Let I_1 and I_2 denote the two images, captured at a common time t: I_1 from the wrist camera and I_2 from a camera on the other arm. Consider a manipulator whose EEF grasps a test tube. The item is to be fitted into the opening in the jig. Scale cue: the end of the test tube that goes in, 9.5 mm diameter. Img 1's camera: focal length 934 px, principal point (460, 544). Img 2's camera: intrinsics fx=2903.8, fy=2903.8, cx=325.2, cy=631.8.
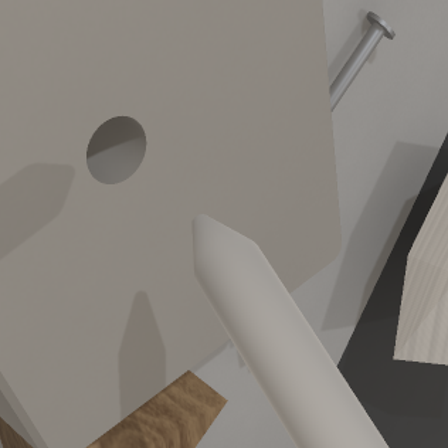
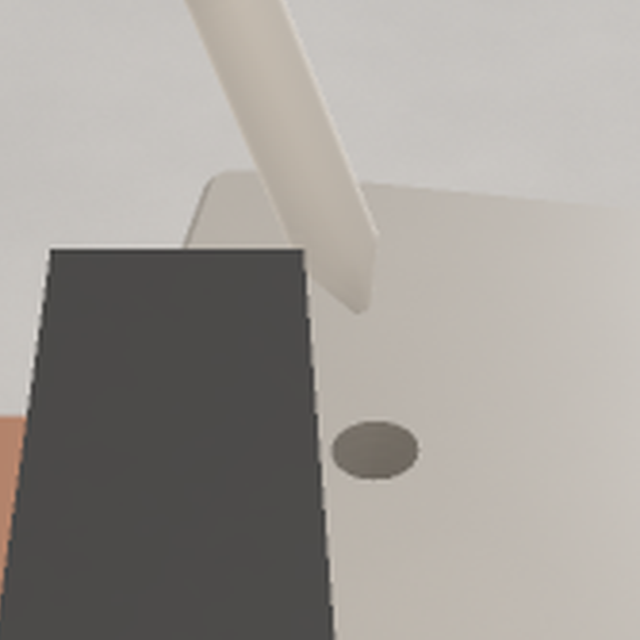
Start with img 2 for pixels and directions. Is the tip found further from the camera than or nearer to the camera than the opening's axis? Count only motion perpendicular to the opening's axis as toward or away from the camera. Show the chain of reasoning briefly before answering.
Img 2: tip at (361, 306), opening at (375, 450)
Img 1: tip at (200, 221), opening at (117, 150)
Let g be the gap along the axis, d the offset away from img 2's camera, and s the offset to the right in img 2
s ≈ -1.3 mm
In img 2 it looks 16.1 mm out along the axis: 0.74 g + 0.67 d = 16.1
In img 1 it looks 12.9 mm out along the axis: 0.72 g - 0.66 d + 0.21 s = 12.9
Solving: g = 20.0 mm, d = 1.9 mm
Answer: Further
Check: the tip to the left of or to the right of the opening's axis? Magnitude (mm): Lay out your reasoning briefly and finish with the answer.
Tip at (361, 306), opening at (375, 450)
Gap along the axis ≈ 20.0 mm
Pushed straight in, it lands at (364, 439)
Its miss has a component of 10.8 px to the left
Scale that way ≈ 8.59 px/mm
Offset = 10.8 / 8.59 = 1.3 mm
Answer: Left, 1.3 mm
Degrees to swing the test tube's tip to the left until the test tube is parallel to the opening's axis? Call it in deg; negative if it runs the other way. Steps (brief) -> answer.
Tip at (361, 306)
30 mm back along its center line: (272, 92)
If it were straight, that would be at (355, 82)
The difference has a component of 83.9 px to the left
At about 9.56 px/mm, that's 83.9 / 9.56 = 8.8 mm
Its back end leans asin(8.8 / 30) = 17° that way, so its tip points to the right
Answer: 17
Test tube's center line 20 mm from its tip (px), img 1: (266, 327)
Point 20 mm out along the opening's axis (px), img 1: (211, 223)
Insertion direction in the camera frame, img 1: [-0.75, -0.61, 0.26]
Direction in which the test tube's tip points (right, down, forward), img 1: [-0.52, -0.79, 0.32]
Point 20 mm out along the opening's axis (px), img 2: (372, 316)
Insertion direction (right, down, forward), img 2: [0.03, 0.70, 0.72]
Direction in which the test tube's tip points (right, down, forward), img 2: [0.32, 0.67, 0.67]
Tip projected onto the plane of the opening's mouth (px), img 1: (105, 147)
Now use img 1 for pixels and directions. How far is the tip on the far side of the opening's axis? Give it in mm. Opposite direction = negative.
-2.1
